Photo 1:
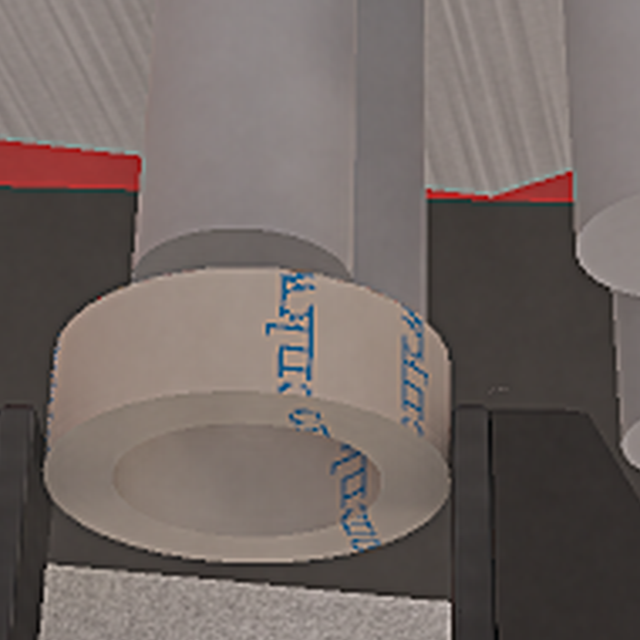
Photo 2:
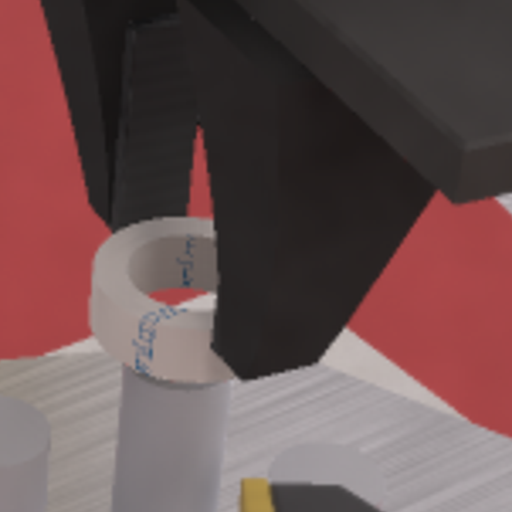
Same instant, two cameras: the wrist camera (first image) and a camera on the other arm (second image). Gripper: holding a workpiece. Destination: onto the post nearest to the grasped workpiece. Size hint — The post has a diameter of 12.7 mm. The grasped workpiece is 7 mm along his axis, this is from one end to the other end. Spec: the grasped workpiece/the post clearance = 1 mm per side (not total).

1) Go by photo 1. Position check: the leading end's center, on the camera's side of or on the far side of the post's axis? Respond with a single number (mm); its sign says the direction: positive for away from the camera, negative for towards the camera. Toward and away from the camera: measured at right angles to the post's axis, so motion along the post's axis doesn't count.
-0.1

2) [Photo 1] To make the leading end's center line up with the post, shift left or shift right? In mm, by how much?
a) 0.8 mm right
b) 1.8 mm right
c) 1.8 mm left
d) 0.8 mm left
d

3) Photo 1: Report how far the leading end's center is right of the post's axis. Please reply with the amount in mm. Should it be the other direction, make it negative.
0.8
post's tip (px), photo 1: (242, 284)
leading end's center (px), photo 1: (253, 361)
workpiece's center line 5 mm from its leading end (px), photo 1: (249, 444)
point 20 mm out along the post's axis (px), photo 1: (225, 623)
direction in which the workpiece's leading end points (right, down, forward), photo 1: [0.00, -0.79, 0.62]
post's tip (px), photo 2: (180, 357)
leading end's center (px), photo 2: (187, 325)
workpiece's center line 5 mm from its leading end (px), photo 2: (191, 288)
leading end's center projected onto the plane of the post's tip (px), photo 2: (183, 361)
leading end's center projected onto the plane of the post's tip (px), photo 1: (256, 284)
